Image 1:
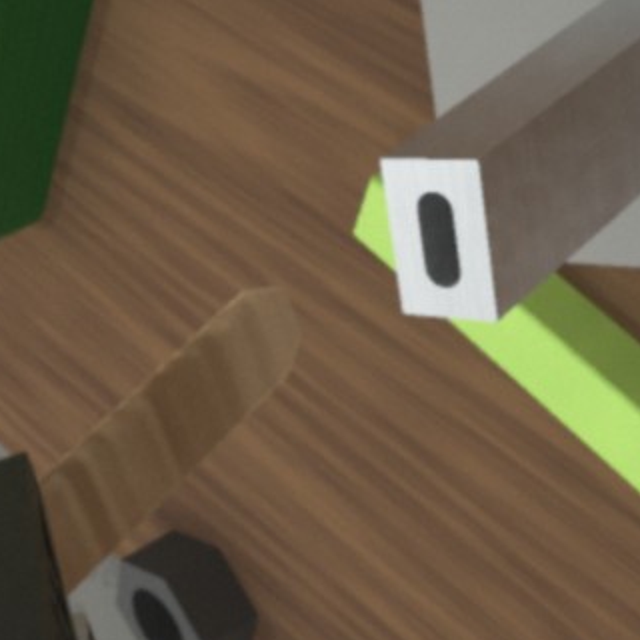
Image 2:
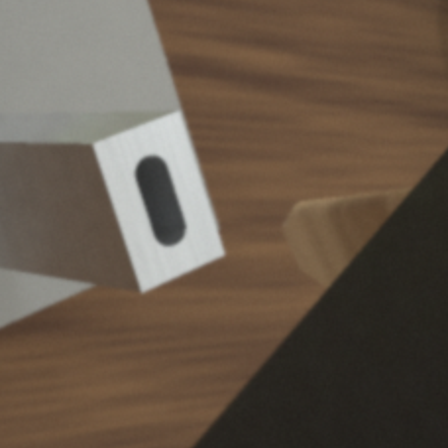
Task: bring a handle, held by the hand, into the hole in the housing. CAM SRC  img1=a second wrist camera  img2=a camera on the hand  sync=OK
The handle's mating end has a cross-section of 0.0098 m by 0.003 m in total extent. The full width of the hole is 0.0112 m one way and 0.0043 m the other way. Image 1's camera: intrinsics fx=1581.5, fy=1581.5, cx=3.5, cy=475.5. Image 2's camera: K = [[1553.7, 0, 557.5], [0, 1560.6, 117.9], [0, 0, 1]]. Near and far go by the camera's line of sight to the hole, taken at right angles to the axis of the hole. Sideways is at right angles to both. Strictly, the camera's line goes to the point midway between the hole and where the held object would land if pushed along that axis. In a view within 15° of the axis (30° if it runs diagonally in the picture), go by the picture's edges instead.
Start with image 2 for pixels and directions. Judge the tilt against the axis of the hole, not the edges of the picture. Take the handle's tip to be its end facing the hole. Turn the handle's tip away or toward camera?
toward

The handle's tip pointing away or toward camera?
away

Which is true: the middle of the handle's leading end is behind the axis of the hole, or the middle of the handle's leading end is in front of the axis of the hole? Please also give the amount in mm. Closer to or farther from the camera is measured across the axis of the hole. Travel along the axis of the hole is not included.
2.2 mm behind

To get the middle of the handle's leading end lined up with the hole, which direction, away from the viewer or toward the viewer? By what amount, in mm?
2.2 mm toward

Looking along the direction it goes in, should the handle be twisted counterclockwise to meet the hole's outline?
No.

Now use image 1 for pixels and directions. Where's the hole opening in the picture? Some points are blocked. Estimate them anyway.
(438, 240)

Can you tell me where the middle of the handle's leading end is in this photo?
(286, 312)

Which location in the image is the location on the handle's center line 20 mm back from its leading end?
(166, 429)

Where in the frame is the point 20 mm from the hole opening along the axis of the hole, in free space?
(337, 321)

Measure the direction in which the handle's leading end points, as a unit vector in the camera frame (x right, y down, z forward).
[0.63, -0.58, 0.52]

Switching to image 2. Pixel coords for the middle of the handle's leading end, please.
(298, 246)

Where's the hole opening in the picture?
(160, 200)

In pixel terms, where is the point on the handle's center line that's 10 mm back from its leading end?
(348, 243)

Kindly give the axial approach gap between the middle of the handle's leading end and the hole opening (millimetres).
27.1

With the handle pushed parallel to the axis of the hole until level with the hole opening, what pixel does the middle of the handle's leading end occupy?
(174, 233)

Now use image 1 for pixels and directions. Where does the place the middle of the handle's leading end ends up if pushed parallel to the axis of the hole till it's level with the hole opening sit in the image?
(430, 203)

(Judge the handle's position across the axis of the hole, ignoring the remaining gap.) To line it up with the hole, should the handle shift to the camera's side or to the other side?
the other side
